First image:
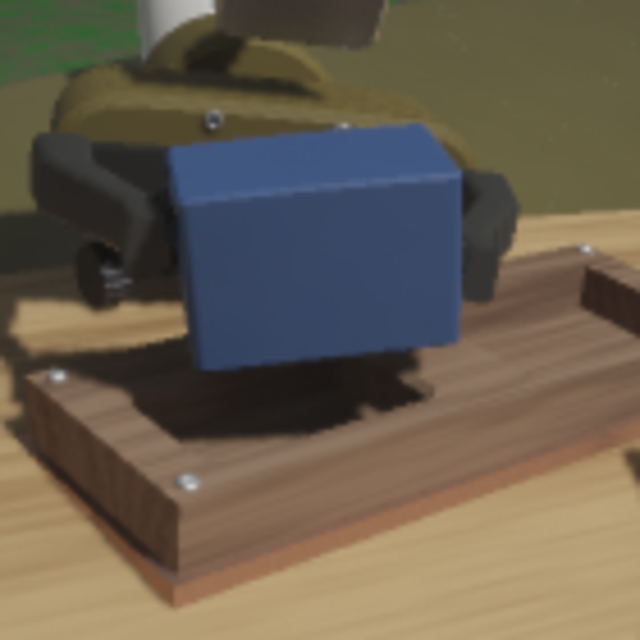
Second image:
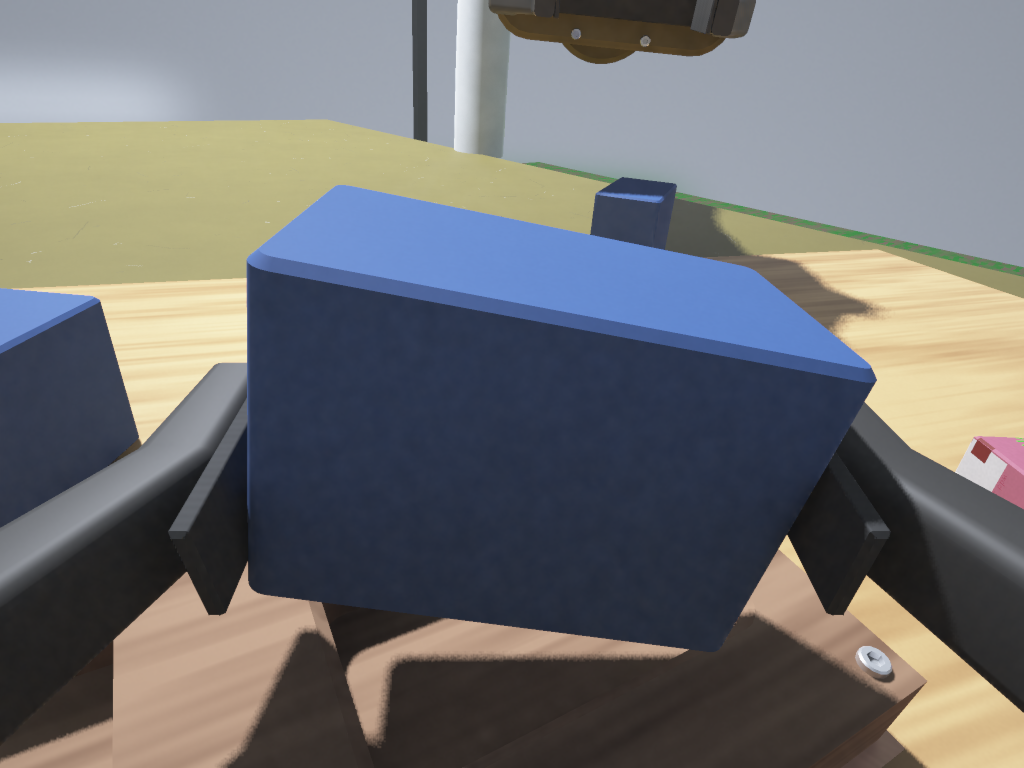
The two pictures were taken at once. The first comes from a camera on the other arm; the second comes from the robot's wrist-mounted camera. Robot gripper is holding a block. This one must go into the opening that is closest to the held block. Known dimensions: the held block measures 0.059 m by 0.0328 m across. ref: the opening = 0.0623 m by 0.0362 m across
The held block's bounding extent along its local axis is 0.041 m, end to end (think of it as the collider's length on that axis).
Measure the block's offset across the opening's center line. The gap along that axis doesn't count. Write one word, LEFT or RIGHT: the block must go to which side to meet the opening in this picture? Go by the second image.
RIGHT
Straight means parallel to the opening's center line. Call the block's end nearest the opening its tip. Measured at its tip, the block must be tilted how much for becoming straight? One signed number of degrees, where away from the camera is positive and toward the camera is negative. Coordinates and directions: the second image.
+4°
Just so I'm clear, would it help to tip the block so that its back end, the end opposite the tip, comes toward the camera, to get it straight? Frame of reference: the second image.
Yes
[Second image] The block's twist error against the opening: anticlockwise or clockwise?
The twist error is clockwise.
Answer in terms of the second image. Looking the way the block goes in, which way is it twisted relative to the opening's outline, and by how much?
Clockwise, 28°
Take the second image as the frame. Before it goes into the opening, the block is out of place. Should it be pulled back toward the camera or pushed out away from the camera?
Pushed out
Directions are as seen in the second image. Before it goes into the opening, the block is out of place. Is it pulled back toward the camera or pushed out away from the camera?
Pulled back
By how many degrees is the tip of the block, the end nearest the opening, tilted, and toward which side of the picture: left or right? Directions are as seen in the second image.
6° to the left
